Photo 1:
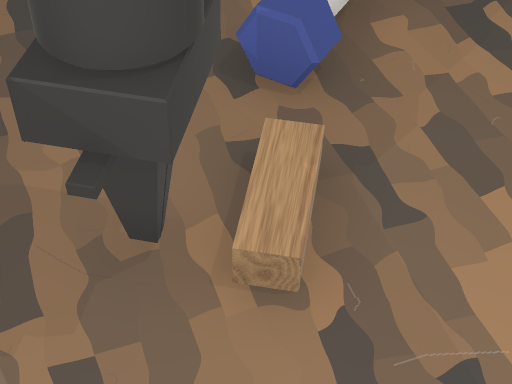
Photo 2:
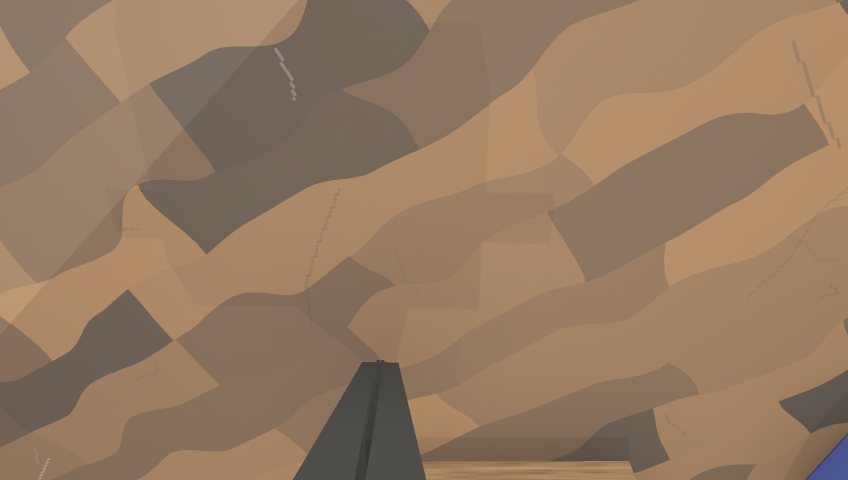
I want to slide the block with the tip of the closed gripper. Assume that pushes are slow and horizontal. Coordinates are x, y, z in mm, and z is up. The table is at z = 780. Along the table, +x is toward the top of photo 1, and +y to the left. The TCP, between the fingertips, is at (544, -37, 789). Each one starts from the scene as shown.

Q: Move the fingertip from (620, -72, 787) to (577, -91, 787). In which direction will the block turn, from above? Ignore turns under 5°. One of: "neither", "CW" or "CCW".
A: CW

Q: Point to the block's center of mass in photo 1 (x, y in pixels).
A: (281, 199)

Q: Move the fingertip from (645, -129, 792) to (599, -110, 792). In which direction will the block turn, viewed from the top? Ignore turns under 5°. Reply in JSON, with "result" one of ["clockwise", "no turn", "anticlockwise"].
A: {"result": "no turn"}

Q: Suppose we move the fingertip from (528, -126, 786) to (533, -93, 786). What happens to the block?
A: It slides, and turns clockwise by about 25° (seen from above).

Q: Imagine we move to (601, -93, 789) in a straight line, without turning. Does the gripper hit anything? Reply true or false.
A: true

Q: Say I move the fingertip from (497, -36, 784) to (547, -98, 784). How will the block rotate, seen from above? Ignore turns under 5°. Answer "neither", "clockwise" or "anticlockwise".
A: anticlockwise

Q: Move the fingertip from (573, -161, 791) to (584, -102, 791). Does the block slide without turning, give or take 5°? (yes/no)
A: no

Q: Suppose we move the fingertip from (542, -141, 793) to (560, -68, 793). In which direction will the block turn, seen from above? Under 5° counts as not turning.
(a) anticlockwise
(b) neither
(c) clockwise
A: c

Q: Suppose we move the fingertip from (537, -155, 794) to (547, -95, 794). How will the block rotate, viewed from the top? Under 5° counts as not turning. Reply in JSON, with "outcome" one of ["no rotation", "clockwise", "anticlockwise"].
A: {"outcome": "clockwise"}

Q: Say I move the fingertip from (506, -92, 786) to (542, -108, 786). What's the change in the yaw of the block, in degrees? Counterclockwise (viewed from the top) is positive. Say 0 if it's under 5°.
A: 9

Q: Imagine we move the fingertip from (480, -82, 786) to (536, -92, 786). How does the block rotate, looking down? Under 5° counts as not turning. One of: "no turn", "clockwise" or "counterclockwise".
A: no turn

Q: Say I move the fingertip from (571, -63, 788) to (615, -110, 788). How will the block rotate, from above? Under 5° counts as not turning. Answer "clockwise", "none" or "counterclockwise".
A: clockwise
